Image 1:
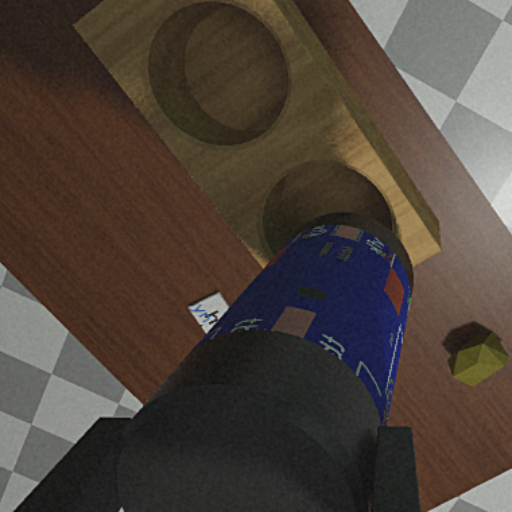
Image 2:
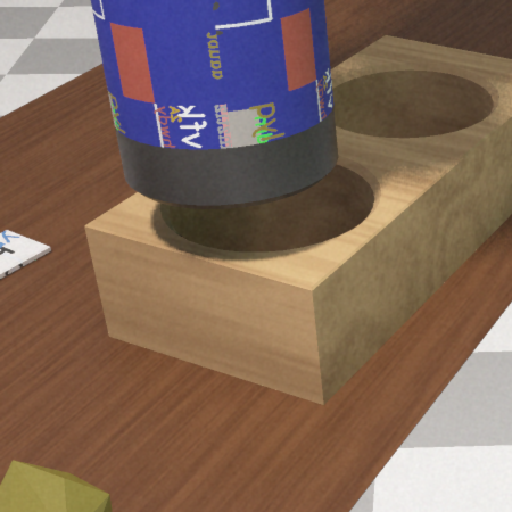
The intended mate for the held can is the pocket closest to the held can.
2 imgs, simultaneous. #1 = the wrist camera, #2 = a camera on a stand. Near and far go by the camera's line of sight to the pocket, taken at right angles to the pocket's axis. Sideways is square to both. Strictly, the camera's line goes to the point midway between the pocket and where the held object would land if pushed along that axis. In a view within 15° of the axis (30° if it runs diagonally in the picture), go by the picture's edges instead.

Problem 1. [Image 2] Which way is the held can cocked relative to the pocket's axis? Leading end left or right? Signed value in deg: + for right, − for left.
0.2

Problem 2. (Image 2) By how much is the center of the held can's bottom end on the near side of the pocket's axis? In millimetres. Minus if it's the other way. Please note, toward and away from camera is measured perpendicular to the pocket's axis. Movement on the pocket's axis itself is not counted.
14.7

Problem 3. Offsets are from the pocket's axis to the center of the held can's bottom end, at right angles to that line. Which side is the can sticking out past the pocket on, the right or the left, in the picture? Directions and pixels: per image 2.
left

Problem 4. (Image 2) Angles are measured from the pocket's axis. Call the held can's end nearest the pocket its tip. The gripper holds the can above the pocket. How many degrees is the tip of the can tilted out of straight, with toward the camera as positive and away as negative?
+4.4°
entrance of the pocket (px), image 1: [326, 228]
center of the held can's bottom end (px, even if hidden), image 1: [347, 274]
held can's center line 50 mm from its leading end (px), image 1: [313, 342]
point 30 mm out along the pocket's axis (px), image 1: [312, 257]
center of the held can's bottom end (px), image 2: [233, 168]
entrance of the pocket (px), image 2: [272, 196]
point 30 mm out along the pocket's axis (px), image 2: [260, 96]
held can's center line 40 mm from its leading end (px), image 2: [212, 16]
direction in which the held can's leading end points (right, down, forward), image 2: [0.01, 0.87, 0.50]
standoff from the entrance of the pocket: 16.9 mm
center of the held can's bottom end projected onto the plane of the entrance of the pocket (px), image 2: [241, 225]
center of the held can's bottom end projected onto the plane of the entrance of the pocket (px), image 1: [353, 256]
